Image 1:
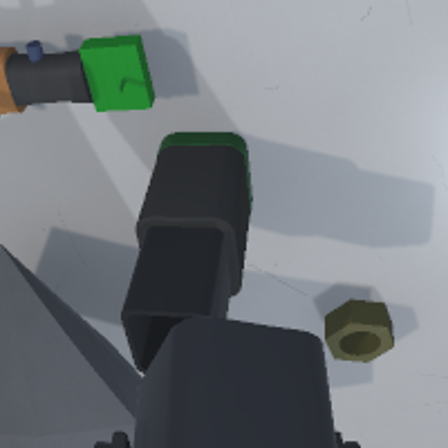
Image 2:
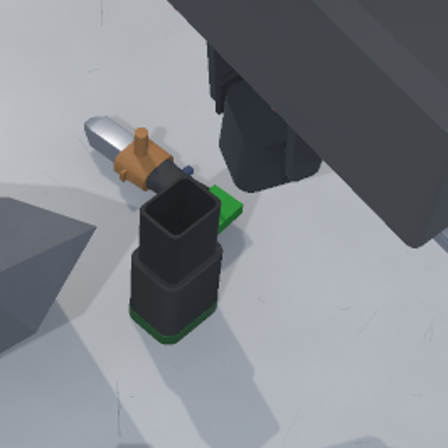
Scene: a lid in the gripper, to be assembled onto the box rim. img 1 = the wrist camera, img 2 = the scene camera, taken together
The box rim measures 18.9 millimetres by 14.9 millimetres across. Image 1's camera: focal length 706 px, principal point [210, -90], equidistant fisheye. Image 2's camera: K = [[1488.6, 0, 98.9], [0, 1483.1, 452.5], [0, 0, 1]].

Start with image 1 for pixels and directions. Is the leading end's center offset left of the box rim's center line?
no

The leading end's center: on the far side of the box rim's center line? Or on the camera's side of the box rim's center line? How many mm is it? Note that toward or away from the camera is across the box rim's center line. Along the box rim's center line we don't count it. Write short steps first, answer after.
Image 1: leading end at [227, 369], box rim at [171, 346]
Image 2: leading end at [269, 153], box rim at [180, 206]
Let g be the gap along the axis, d the offset away from image 1's camera, and s the offset to the right in image 1
s ≈ 8.8 mm
In image 1 it looks 1.7 mm out along the axis: 0.81 g + 0.59 d - 0.03 s = 1.7
In image 2 it looks 15.1 mm out along the axis: 0.62 g - 0.46 d - 0.63 s = 15.1
Solving: g = 17.7 mm, d = -21.0 mm
=> camera's side, 21.0 mm

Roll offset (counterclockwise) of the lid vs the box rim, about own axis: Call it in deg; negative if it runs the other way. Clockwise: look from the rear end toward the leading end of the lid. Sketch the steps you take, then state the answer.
Across its leading end, its midline runs from [154, 356] to [297, 378]
Matched to the box rim, that would run from [152, 372] to [303, 363]
So it's rolled about 25° clockwise
=> -25

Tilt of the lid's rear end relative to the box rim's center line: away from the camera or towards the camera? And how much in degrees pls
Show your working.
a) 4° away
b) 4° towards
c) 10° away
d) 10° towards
If it were straight, the lid would be seen about 55° from end-on
It's seen about 59° from end-on
Its rear end leans 59 - 55 = 4° away from the camera, so its leading end points towards the camera
=> a

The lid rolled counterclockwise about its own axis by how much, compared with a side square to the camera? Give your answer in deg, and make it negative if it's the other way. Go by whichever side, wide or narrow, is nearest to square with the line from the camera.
-20

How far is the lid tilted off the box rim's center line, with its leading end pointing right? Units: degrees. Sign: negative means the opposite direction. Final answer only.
-7

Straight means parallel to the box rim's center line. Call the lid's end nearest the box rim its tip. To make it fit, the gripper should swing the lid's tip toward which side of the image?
Right

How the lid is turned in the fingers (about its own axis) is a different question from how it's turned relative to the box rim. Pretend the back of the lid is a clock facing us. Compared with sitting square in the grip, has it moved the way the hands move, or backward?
It has moved the way the hands move, 20°.

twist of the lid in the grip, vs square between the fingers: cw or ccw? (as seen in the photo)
cw
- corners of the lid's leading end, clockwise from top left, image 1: [181, 308], [335, 333], [263, 415], [130, 395]
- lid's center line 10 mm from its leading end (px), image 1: [228, 434]
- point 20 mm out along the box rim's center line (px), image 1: [149, 443]
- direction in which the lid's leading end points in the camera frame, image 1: [0.00, -0.37, 0.93]
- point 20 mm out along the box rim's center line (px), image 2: [184, 157]
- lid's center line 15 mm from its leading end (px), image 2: [276, 121]
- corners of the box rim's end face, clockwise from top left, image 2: [136, 209], [185, 171], [224, 203], [175, 241]
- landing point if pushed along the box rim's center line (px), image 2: [262, 196]
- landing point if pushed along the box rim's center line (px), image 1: [239, 276]

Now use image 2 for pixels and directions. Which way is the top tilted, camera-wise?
Toward the camera.

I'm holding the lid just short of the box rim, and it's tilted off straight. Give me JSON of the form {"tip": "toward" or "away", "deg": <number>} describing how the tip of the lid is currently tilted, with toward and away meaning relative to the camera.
{"tip": "away", "deg": 8}
